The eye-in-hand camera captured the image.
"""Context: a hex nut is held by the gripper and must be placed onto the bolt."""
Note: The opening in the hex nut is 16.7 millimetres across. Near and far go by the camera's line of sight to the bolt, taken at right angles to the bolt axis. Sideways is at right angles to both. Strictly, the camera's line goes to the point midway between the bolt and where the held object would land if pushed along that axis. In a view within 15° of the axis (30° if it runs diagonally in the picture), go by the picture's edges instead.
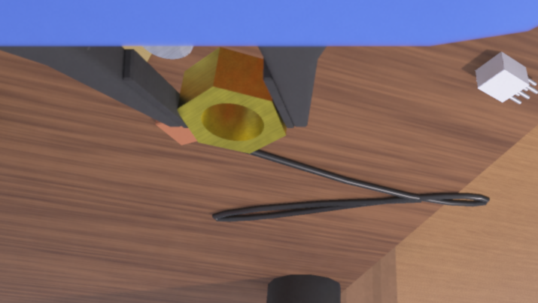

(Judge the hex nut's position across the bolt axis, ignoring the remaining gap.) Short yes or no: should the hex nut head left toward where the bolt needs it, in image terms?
Yes

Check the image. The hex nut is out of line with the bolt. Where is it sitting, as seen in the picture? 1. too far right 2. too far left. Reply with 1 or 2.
1
